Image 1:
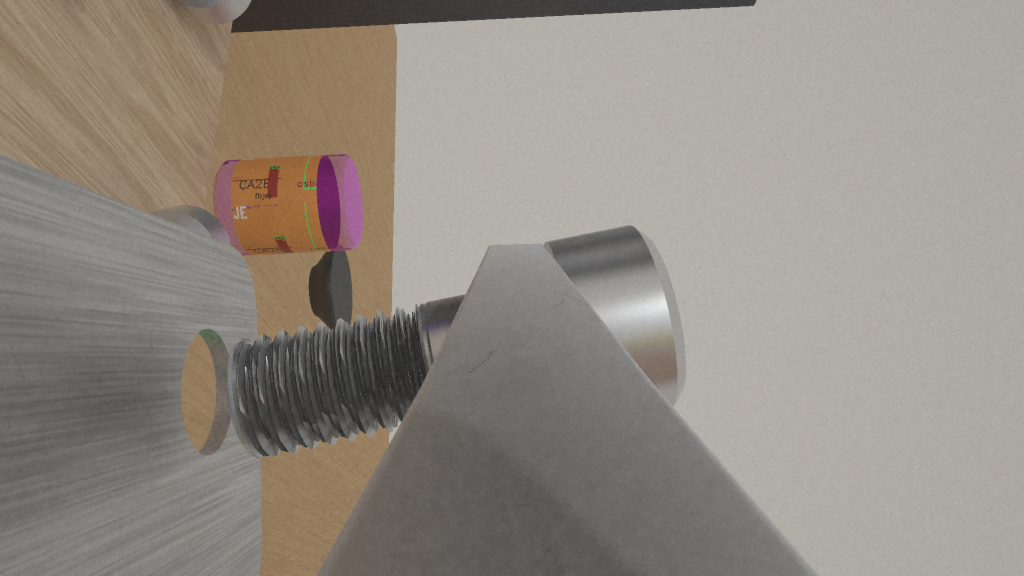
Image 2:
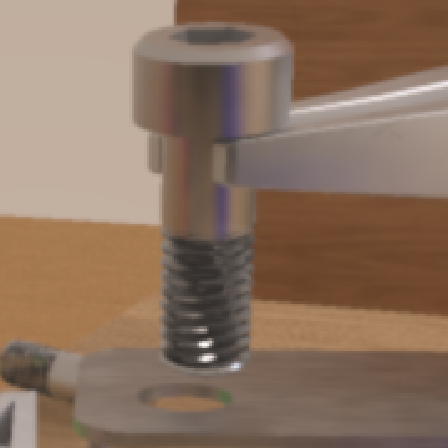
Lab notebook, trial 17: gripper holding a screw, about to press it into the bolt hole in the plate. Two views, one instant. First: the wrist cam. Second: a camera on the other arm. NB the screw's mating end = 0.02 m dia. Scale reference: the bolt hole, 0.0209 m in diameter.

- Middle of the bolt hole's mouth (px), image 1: (209, 391)
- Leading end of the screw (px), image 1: (248, 399)
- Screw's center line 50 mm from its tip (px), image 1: (552, 336)
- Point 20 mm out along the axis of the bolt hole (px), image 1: (329, 384)
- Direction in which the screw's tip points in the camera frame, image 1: [-0.98, 0.20, -0.04]
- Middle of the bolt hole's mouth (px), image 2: (184, 396)
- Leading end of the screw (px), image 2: (204, 359)
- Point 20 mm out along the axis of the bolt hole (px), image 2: (187, 306)
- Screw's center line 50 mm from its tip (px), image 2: (210, 128)
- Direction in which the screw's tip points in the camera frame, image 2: [0.03, 0.88, 0.47]
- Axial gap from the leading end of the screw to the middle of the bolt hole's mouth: 8.0 mm
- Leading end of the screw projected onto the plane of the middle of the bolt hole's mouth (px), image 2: (203, 395)
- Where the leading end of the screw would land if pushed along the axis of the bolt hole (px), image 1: (199, 401)

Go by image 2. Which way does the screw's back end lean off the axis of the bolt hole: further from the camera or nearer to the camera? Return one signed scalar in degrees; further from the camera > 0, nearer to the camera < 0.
-9

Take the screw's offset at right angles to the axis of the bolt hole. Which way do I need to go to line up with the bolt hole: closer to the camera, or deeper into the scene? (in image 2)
Closer to the camera.

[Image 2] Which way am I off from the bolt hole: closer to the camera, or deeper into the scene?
Deeper into the scene.
